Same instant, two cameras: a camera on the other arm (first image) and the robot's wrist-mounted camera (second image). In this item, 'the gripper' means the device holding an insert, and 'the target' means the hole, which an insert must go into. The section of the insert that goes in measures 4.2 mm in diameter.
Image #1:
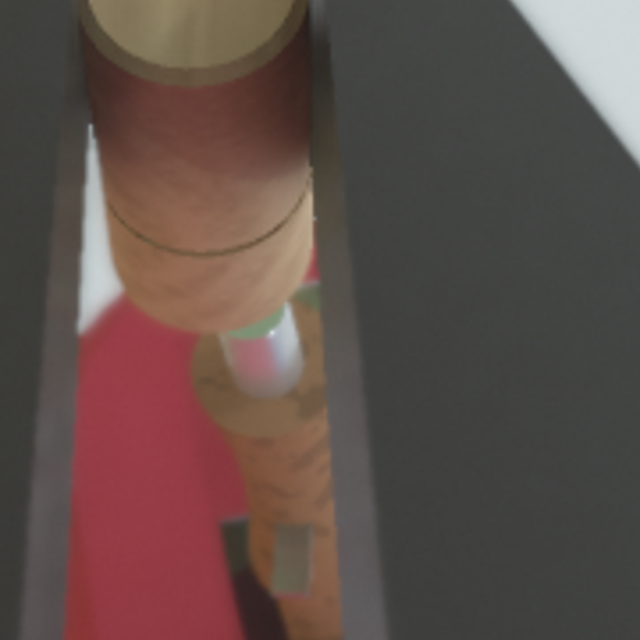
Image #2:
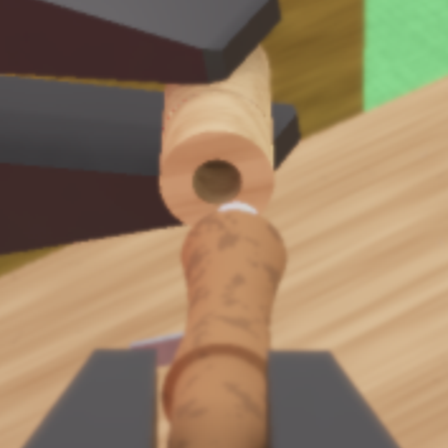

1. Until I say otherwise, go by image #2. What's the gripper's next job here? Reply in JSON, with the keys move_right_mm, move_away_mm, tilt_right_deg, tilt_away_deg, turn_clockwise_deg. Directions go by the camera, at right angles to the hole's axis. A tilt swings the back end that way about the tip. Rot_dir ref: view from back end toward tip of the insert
{"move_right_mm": -1.7, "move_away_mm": 2.1, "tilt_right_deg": 2, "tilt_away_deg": 6, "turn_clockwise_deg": 0}
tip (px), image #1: (250, 306)
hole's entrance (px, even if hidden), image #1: (210, 239)
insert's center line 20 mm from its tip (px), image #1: (294, 464)
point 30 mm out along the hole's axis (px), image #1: (227, 481)
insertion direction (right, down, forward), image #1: [-0.05, -0.63, -0.78]
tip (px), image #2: (236, 224)
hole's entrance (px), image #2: (217, 182)
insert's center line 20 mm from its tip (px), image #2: (228, 328)
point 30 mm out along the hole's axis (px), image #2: (216, 365)
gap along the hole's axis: 11.5 mm
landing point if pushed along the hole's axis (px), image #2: (235, 161)
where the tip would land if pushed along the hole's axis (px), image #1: (245, 202)
